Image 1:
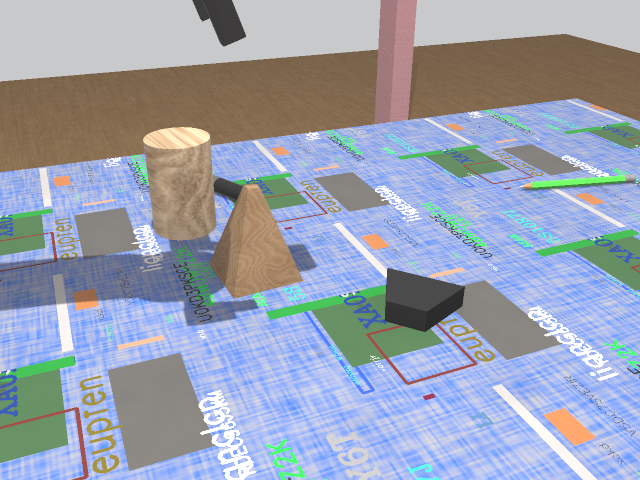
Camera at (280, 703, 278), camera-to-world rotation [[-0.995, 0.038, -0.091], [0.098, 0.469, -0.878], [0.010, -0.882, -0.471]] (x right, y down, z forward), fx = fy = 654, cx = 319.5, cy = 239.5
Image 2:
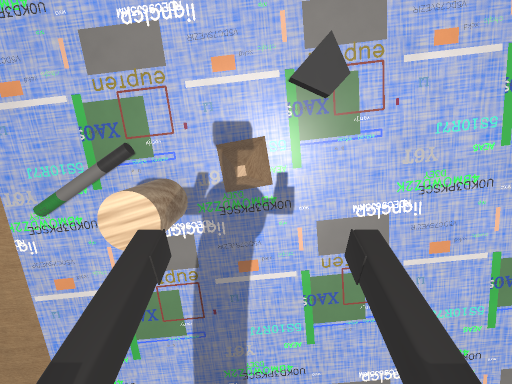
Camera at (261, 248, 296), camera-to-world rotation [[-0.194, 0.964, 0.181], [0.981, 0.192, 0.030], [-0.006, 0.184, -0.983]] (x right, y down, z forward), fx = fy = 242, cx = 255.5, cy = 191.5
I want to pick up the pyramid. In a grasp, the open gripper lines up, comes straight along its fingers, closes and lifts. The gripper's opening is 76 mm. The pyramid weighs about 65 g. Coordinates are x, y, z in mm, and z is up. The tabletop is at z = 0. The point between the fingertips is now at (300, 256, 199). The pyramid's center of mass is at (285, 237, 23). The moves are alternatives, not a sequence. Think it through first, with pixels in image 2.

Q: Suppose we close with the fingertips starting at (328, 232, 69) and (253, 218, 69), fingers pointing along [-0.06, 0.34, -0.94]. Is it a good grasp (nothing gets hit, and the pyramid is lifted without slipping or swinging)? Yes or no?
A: Open fingertips: (227, 212) and (227, 132)
Their height above the table: 69 mm
Way in: clear.
The fingers overlap it by 3 mm from their tips.
They meet a corner or a slope.
That's too steep for friction to hold.
Answer: No

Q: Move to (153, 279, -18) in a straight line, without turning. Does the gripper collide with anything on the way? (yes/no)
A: Path of the gripper's tip: (257, 242) to (300, 62)
Height above the table: 199 mm to -18 mm
After 218 mm, a finger hits the trapezoidal block at (332, 82).
Answer: yes

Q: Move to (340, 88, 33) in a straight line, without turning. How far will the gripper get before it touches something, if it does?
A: Path of the gripper's tip: (257, 242) to (101, 189)
Height above the table: 199 mm to 33 mm
After 178 mm, a finger hits the wooden cylinder at (157, 211).
Answer: About 178 mm
